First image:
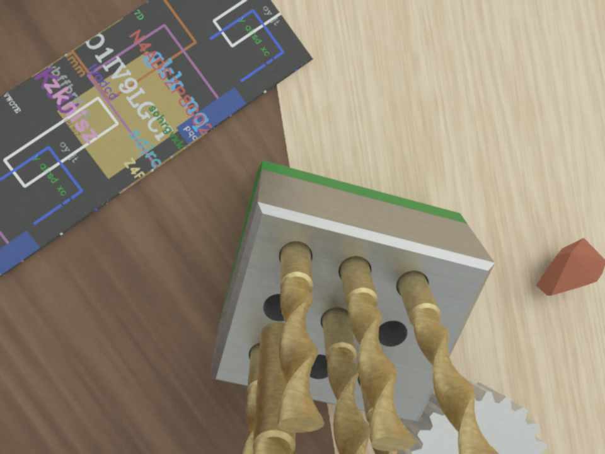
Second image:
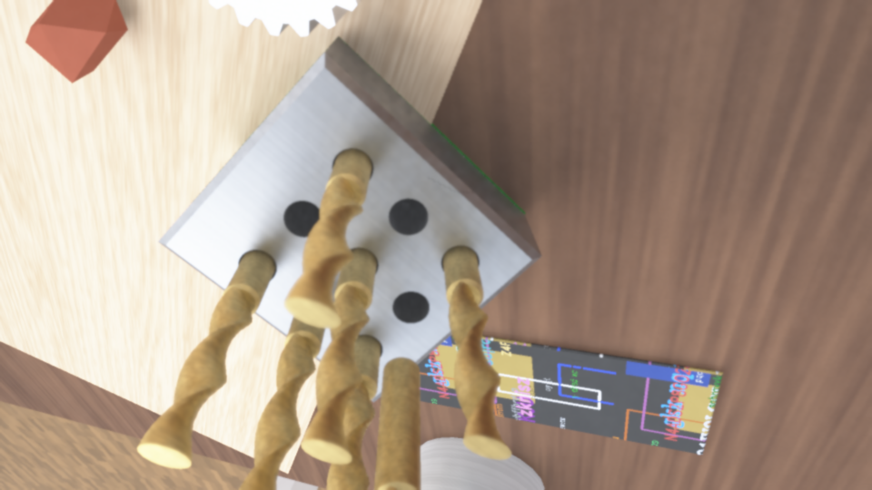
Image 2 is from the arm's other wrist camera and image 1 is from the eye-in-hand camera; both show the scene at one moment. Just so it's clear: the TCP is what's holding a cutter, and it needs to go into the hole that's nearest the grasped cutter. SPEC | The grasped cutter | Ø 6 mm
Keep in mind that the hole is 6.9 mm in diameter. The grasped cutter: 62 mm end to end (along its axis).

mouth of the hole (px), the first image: (279, 307)
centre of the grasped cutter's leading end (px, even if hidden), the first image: (277, 333)
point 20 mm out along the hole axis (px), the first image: (278, 368)
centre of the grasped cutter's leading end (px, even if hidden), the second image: (401, 370)
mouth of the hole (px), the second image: (411, 307)
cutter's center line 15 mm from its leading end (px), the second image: (399, 433)
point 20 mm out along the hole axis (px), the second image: (410, 373)
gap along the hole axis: 14.6 mm
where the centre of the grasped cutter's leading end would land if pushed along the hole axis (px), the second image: (402, 323)
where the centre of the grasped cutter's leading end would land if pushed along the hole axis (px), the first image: (278, 292)
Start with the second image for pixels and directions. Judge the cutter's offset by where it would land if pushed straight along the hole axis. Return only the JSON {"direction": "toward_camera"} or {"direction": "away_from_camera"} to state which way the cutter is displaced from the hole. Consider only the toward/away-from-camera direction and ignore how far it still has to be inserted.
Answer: {"direction": "away_from_camera"}
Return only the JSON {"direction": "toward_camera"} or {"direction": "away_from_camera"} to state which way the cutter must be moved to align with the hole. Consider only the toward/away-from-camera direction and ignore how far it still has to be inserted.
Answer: {"direction": "toward_camera"}
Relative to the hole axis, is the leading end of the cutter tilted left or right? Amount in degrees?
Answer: 0°
